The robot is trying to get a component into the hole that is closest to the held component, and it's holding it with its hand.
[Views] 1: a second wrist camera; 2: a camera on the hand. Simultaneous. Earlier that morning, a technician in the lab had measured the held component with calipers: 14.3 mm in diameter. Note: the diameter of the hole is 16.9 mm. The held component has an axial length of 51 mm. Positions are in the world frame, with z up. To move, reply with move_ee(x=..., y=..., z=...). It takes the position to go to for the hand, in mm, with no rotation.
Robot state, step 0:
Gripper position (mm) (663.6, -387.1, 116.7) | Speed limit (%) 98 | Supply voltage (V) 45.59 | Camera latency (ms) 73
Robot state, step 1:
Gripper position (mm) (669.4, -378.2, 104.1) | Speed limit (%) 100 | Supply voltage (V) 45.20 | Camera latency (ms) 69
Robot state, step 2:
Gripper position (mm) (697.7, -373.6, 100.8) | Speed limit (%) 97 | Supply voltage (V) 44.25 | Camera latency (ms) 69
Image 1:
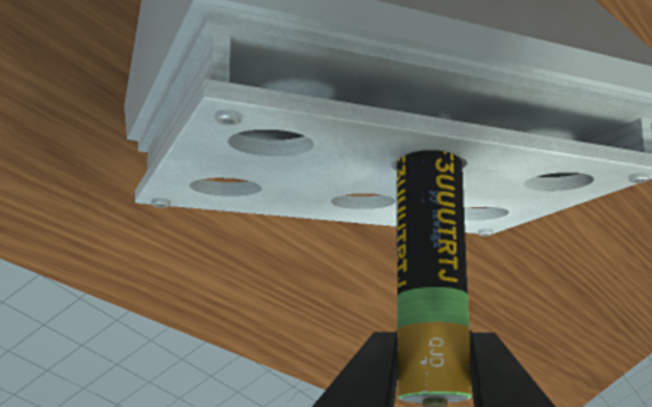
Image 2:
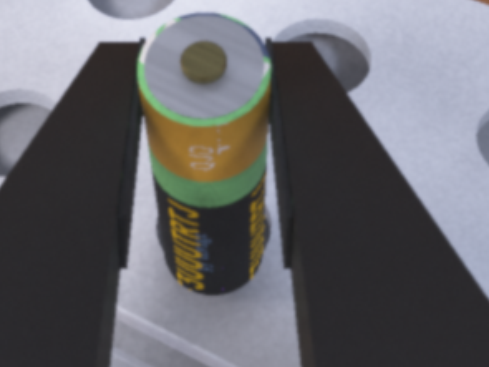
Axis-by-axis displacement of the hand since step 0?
(34.1, 13.5, -15.9)
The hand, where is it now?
(697.7, -373.6, 100.8)
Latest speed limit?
97%
